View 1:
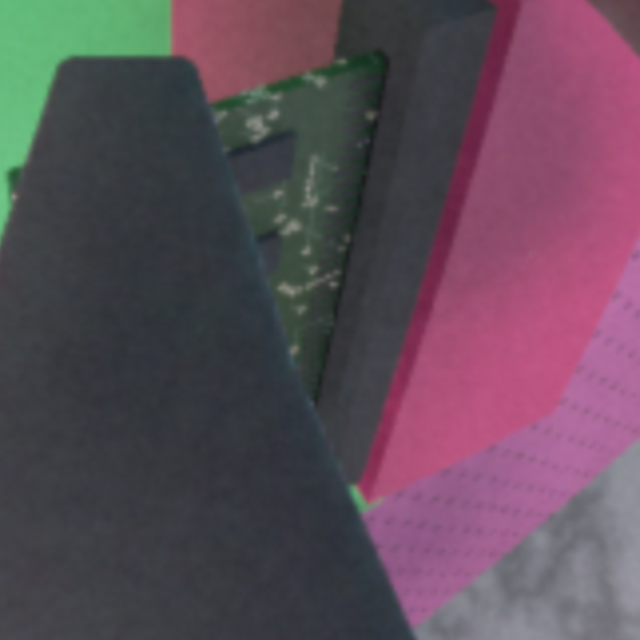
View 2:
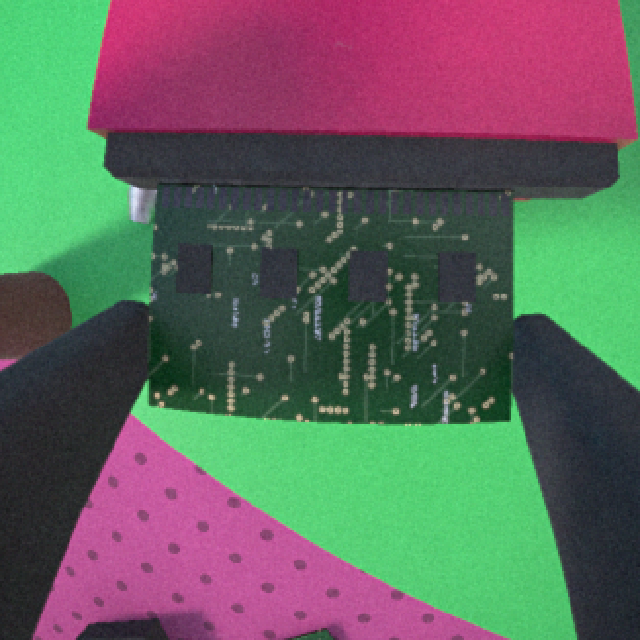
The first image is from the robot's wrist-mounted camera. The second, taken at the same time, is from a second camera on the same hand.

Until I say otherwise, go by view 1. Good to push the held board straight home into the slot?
Yes. It's lined up and straight, so push it straight in.
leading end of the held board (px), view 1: (341, 257)
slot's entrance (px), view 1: (343, 258)
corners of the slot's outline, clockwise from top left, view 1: (377, 50), (389, 63), (315, 409), (307, 397)
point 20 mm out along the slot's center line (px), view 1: (185, 320)
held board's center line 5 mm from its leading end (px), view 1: (304, 272)
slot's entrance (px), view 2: (332, 187)
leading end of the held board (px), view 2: (331, 188)
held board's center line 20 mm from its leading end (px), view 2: (327, 313)
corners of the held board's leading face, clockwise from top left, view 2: (162, 183), (507, 191), (505, 193), (165, 185)
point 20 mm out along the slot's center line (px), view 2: (329, 312)
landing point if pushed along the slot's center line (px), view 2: (331, 187)
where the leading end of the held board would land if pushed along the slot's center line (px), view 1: (343, 257)

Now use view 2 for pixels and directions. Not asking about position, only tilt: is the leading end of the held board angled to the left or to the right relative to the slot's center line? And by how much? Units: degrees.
0°

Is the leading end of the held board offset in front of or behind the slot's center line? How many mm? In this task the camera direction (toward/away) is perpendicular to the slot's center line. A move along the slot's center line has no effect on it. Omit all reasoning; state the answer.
0.0 mm
